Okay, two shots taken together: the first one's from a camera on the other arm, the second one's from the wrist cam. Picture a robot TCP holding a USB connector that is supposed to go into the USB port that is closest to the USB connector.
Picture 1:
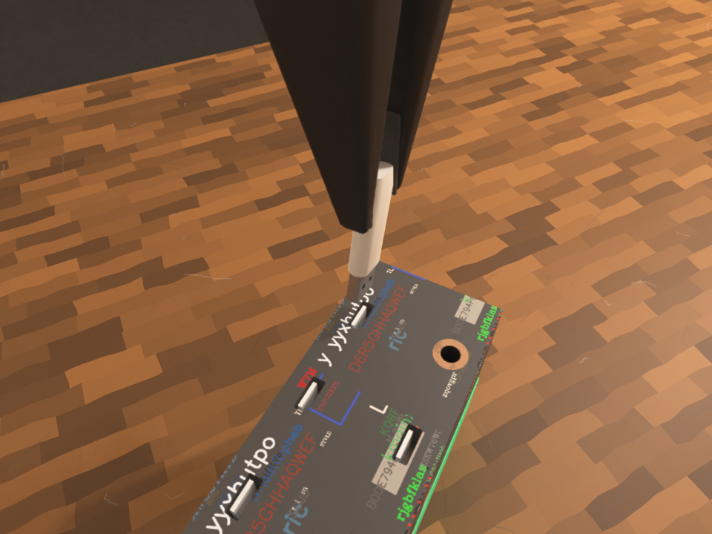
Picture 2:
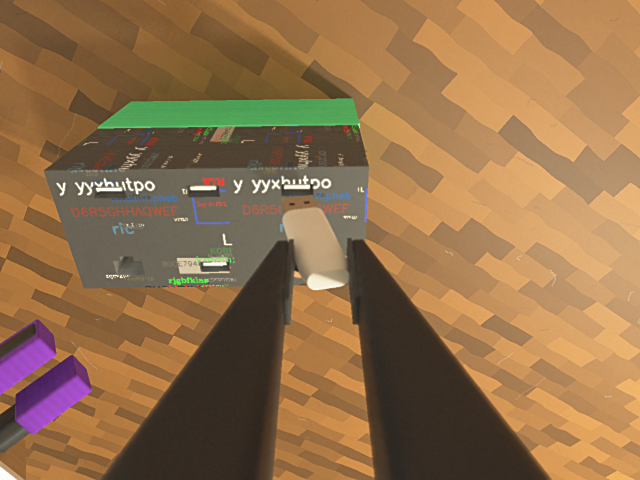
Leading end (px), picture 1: (359, 292)
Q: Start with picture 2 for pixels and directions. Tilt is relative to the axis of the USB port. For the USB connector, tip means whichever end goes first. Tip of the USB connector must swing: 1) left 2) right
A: 2
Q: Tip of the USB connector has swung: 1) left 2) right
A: 1
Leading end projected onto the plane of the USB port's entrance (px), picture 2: (297, 187)
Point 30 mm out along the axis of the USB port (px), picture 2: (293, 228)
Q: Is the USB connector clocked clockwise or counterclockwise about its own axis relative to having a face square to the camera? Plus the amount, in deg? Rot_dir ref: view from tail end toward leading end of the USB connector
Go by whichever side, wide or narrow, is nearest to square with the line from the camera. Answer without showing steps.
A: Clockwise, 18°
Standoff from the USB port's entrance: 12.4 mm
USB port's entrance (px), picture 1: (361, 315)
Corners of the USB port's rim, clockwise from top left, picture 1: (362, 300), (374, 305), (359, 330), (346, 324)
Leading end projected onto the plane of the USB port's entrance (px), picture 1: (358, 313)
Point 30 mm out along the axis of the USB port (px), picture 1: (362, 260)
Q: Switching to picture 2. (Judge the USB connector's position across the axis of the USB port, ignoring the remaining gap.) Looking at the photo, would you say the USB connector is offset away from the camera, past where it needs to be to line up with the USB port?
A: No
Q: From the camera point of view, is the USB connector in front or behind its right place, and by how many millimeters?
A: In front, 1.1 mm
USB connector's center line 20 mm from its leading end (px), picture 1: (366, 246)
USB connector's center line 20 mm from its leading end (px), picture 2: (307, 229)
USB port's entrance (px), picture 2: (297, 190)
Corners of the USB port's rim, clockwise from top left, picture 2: (280, 184), (313, 183), (313, 195), (281, 196)
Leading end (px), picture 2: (296, 201)
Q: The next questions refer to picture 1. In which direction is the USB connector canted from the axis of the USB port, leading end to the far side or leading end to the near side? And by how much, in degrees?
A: Near side, 11°
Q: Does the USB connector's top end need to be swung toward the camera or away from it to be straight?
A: The top end needs to be swung toward the camera.
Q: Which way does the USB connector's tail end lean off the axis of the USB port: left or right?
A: Right
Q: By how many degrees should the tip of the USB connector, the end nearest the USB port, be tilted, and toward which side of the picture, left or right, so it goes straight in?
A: 6° to the right
